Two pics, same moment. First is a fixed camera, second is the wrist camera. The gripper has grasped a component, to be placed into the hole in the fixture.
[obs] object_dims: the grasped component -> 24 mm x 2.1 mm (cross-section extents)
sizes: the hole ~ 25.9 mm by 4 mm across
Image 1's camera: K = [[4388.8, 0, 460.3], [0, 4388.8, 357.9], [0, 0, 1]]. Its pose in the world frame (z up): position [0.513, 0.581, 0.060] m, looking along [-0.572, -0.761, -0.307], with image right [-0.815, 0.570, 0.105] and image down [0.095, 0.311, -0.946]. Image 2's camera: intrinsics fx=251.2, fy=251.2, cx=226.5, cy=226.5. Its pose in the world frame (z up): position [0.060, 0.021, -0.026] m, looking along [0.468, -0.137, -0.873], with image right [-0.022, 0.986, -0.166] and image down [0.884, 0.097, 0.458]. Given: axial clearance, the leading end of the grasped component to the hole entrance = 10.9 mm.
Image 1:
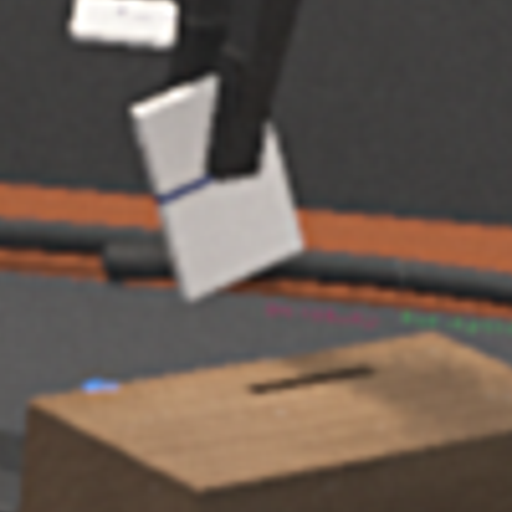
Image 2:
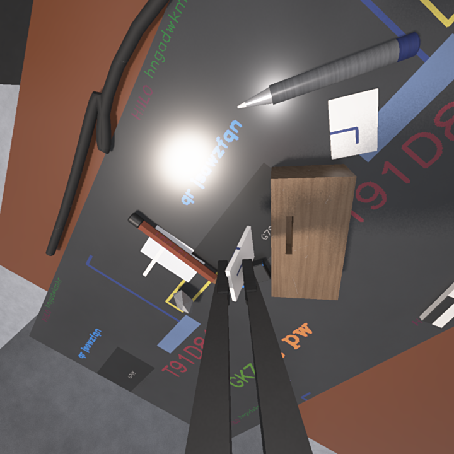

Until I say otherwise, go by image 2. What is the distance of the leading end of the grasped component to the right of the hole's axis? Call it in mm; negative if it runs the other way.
-21.9

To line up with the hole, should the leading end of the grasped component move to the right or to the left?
Right

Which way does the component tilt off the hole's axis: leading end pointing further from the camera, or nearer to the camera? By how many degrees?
Nearer, 15°

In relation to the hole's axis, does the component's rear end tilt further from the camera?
Yes

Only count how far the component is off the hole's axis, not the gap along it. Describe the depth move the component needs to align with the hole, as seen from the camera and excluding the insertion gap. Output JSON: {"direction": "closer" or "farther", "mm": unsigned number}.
{"direction": "farther", "mm": 1.4}

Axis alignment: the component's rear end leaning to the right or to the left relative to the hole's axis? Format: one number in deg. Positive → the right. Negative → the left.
-13

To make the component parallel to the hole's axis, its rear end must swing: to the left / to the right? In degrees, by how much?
Right, 13°
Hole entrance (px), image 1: x=311, y=380
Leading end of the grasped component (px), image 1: x=243, y=274
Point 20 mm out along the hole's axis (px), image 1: x=323, y=260
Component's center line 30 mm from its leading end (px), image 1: x=196, y=99
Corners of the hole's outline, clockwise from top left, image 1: x=240, y=387, x=365, y=365, x=381, y=373, x=256, y=394
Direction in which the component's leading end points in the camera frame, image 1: [0.24, 0.93, 0.28]
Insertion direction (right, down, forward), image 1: [-0.11, 0.95, 0.31]
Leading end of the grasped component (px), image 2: x=250, y=241
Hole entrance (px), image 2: x=289, y=236
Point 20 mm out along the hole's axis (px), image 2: x=291, y=254
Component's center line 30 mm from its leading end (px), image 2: x=232, y=284
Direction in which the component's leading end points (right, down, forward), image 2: [0.37, -0.65, 0.67]
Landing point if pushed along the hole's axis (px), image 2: x=252, y=232
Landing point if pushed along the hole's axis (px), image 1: x=237, y=337
